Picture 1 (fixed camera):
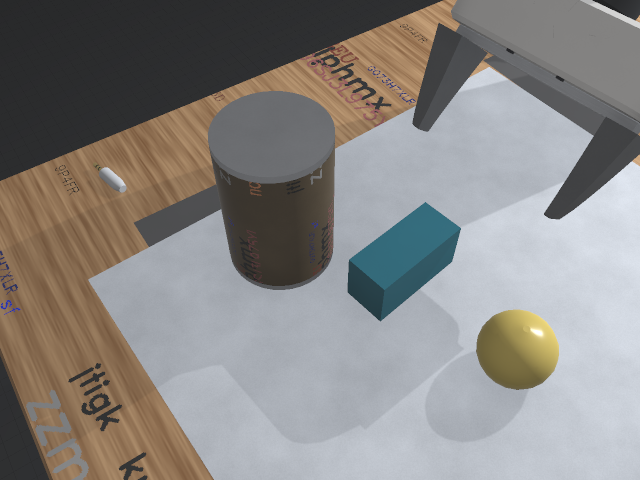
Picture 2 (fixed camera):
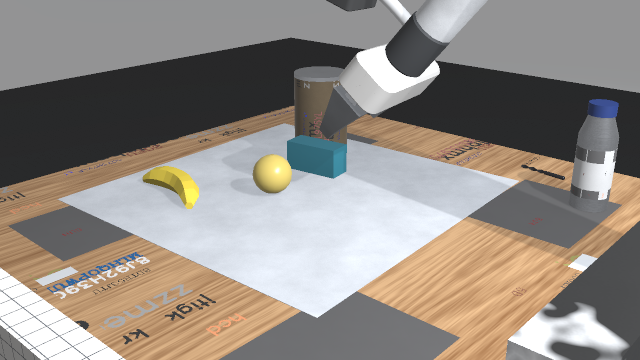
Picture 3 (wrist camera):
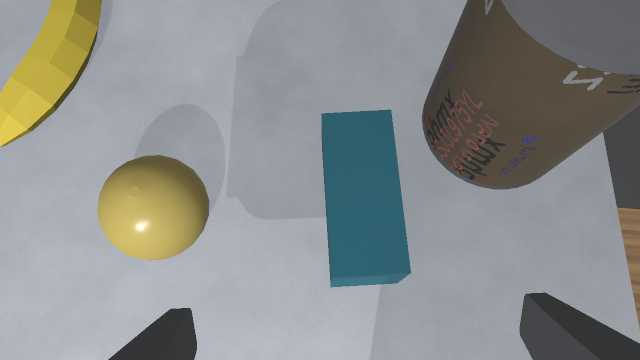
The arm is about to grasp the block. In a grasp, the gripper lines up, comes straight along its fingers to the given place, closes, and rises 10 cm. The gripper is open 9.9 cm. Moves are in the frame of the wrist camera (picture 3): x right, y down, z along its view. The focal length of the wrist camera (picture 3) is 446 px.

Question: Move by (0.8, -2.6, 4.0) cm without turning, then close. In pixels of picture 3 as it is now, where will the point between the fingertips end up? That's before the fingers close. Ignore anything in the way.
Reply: (370, 221)

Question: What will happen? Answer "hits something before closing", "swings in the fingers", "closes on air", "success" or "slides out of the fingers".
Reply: closes on air

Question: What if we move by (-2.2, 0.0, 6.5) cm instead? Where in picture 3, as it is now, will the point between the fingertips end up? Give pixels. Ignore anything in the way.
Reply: (295, 274)

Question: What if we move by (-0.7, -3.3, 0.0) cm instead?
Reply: (334, 211)

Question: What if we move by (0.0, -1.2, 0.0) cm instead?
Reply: (359, 279)
